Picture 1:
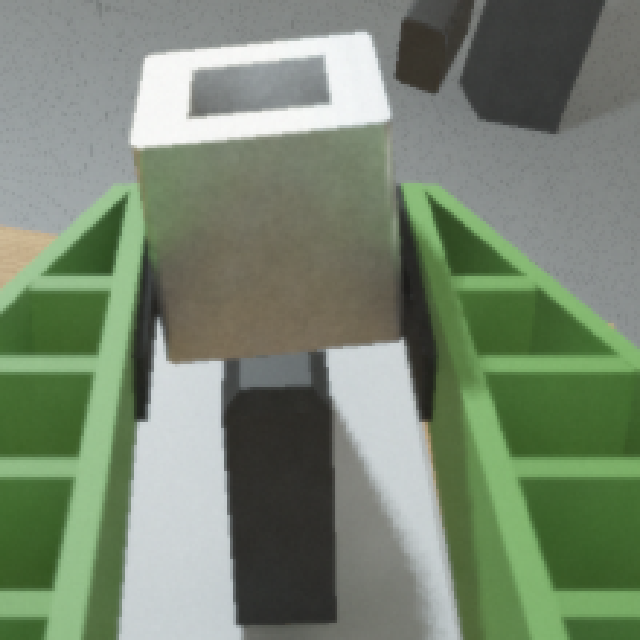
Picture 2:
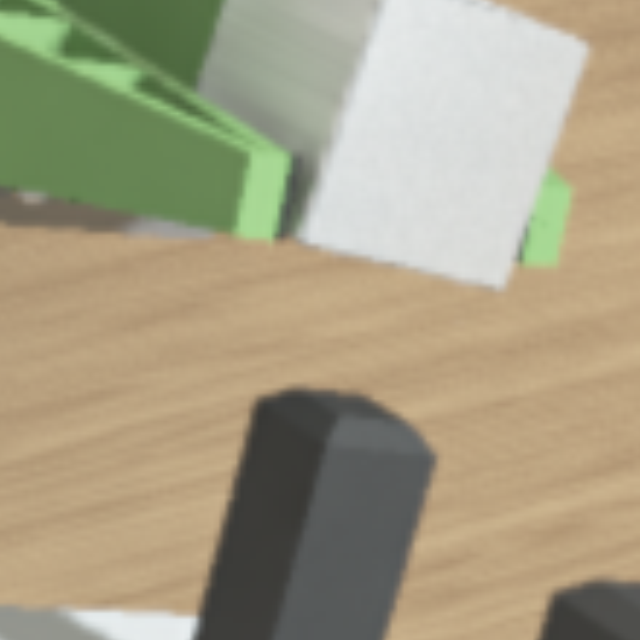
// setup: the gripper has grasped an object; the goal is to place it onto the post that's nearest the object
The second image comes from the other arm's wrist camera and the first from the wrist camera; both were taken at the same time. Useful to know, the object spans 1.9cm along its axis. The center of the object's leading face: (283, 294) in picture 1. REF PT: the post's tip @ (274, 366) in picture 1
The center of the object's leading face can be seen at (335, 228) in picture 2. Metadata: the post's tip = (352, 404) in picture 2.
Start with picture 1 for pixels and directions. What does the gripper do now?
Tilt the object's back end 4 degrees to the right, pivoting on its leading end. Move the object 1.0 mm to the left and 6.3 mm further from the camera. Then slide it straight on.
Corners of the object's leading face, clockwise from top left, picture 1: (176, 252), (385, 231), (408, 344), (165, 367)
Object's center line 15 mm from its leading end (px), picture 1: (264, 134)
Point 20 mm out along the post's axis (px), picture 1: (266, 174)
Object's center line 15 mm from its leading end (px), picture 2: (400, 38)
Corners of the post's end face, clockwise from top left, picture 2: (293, 386), (364, 394), (412, 423), (340, 415)
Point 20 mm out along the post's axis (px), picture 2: (422, 144)
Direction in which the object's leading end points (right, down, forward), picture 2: [-0.28, 0.88, 0.39]
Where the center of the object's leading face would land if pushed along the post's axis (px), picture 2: (296, 376)
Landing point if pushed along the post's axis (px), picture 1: (287, 406)
